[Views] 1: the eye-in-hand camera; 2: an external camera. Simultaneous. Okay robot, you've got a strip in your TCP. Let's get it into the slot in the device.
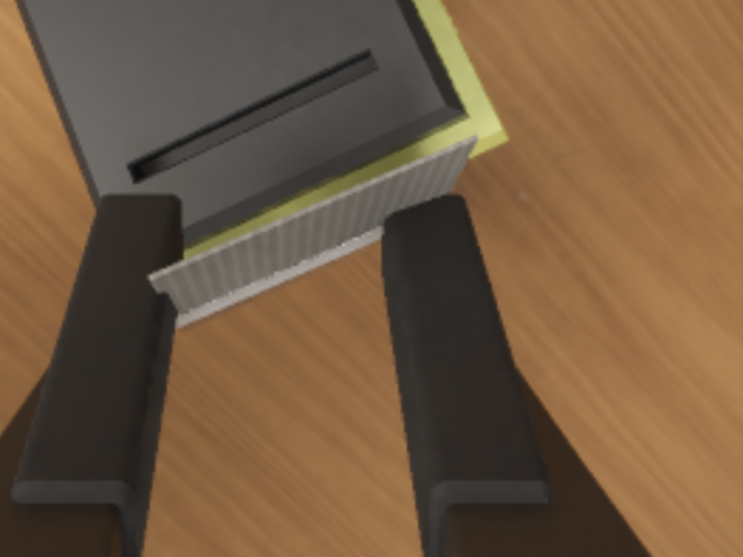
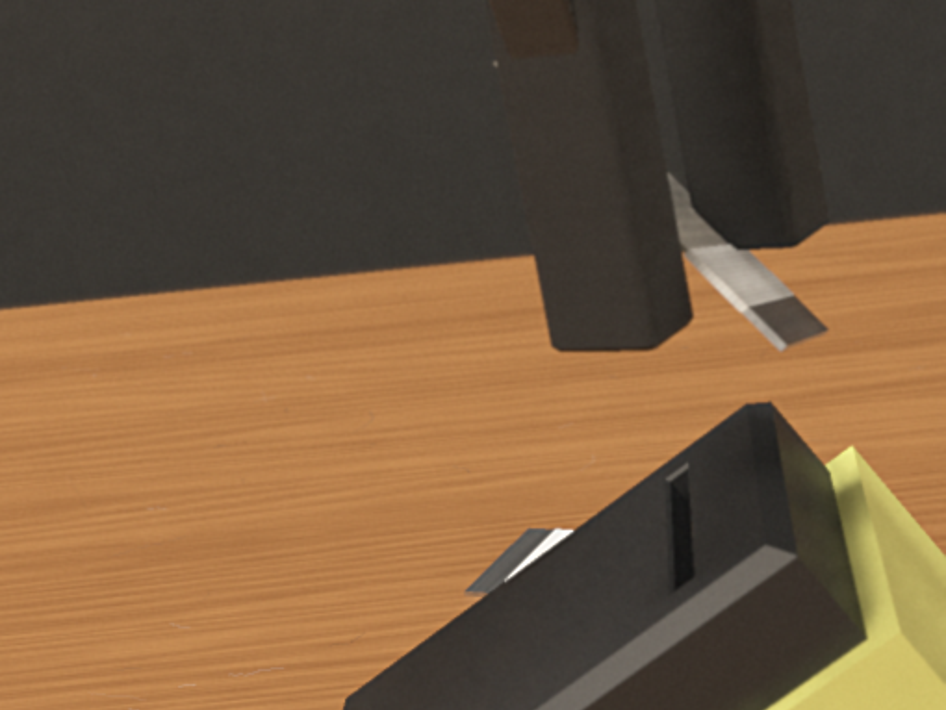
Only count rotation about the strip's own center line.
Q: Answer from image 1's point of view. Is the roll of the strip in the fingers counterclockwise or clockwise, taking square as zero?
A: Counterclockwise
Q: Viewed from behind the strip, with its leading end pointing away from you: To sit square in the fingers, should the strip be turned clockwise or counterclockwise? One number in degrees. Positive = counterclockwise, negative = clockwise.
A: -23
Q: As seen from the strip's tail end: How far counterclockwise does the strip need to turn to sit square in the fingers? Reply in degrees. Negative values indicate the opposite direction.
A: -23
